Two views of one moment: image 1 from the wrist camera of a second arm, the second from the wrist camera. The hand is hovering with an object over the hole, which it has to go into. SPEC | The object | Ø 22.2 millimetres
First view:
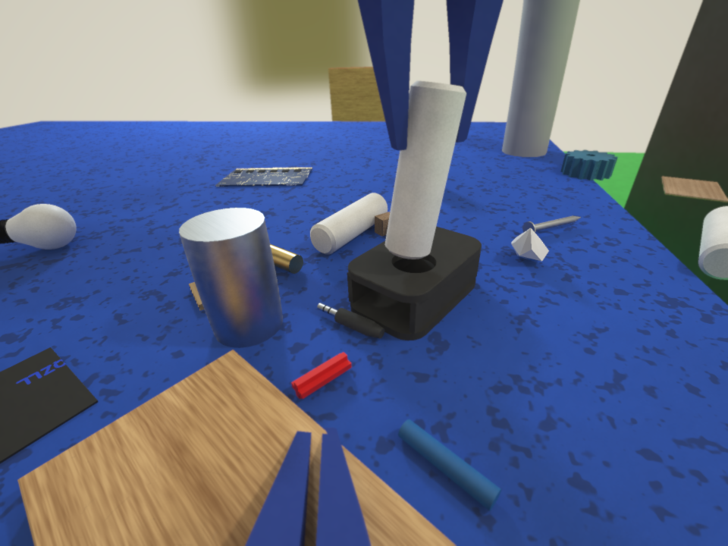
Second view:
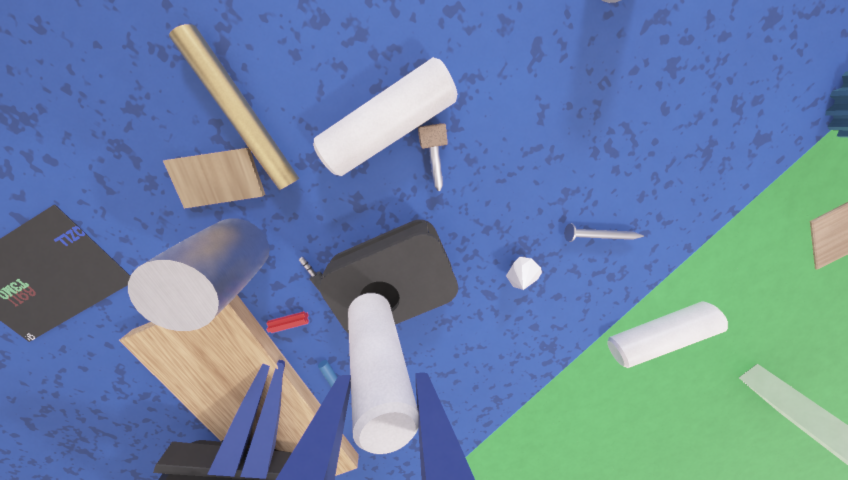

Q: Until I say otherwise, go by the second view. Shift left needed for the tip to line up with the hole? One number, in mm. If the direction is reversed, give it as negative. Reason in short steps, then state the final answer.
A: Tip at [369, 309], hole at [379, 299]
Gap along the axis ≈ 7.9 mm
Pushed straight in, it lands at [370, 301]
Its miss has a component of 8.9 px left
Scale that way ≈ 1.8 px/mm
Offset = 8.9 / 1.8 = 4.9 mm
=> -4.9
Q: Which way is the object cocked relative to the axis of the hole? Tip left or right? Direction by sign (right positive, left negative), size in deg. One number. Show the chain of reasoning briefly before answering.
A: Tip at [369, 309]
50 mm back along its center line: [380, 381]
If it were straight, that would be at [357, 384]
The difference has a component of 21.9 px right
At about 2.61 px/mm, that's 21.9 / 2.61 = 8.4 mm
Its tail end leans asin(8.4 / 50) = 10° that way, so its tip points left
=> -10
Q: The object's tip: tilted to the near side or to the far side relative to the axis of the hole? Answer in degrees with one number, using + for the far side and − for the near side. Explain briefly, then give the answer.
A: Tip at [369, 309]
50 mm back along its center line: [380, 381]
If it were straight, that would be at [357, 384]
The difference has a component of 3.4 px to the near side
At about 1.98 px/mm, that's 3.4 / 1.98 = 1.7 mm
Its tail end leans asin(1.7 / 50) = 2° that way, so its tip points to the far side
=> 2
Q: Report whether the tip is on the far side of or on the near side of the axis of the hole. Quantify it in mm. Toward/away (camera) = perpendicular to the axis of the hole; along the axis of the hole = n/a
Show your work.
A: The second view: tip at [369, 309], hole at [379, 299]
The first view: tip at [406, 251], hole at [413, 261]
Let g be the gap along the axis, d the offset away from the second view's camera, and s the offset to the right in the second view
s ≈ -4.9 mm
In the second view it looks 5.9 mm out along the axis: 0.54 g + 0.84 d + 0.02 s = 5.9
In the first view it looks 4.9 mm out along the axis: 0.87 g - 0.46 d + 0.21 s = 4.9
Solving: g = 7.9 mm, d = 2.1 mm
=> Far side, 2.1 mm
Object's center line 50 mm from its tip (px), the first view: [427, 143]
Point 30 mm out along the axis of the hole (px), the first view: [416, 205]
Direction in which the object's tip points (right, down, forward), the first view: [-0.12, 0.88, 0.46]
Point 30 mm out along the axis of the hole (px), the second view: [376, 334]
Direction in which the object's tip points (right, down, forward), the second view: [-0.25, -0.35, 0.90]
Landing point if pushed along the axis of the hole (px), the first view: [406, 265]
